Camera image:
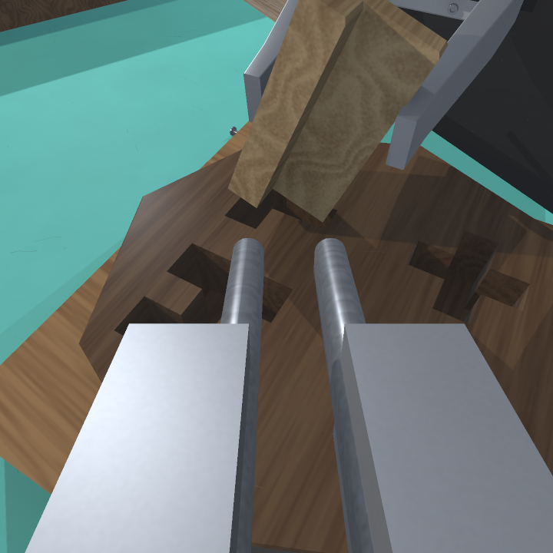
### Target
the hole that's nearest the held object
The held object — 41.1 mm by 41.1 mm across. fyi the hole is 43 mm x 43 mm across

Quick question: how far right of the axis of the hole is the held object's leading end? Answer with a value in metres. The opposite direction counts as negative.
-0.0004
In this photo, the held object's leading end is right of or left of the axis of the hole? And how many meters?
left, 0.0004 m
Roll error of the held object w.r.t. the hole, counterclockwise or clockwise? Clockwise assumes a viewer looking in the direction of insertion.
counterclockwise
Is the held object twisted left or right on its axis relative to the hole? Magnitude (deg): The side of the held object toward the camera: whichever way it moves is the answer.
right, 2 deg
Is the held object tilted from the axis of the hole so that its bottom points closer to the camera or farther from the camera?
farther
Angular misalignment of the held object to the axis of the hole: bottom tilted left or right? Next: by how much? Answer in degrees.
left, 19 deg
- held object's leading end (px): [288, 190]
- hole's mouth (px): [289, 203]
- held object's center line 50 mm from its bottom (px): [338, 100]
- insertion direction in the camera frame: [0.00, 0.60, 0.80]
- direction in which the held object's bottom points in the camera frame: [-0.33, 0.48, 0.81]
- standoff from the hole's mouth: 0.0079 m
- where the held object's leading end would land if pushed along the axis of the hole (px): [288, 203]
